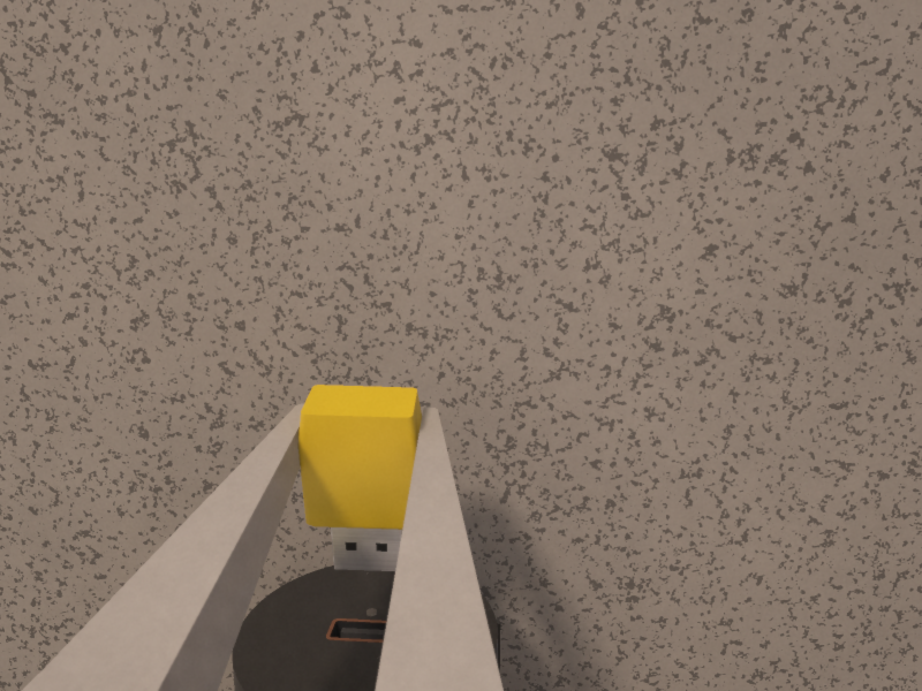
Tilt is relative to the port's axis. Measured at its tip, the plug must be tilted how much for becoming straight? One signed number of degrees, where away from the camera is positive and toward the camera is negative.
-14°
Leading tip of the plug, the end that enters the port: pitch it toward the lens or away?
Toward the lens
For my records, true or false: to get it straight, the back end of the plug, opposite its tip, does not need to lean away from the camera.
False
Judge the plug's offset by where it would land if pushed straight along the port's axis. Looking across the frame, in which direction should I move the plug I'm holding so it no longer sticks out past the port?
To the left.
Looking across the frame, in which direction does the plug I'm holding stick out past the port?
To the right.
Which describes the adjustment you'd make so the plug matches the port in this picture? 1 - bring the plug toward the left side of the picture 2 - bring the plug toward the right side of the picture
1
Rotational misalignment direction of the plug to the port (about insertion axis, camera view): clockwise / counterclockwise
counterclockwise
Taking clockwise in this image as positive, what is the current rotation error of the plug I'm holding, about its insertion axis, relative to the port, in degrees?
-3°
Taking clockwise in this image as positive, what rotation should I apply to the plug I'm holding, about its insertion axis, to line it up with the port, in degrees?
+3°
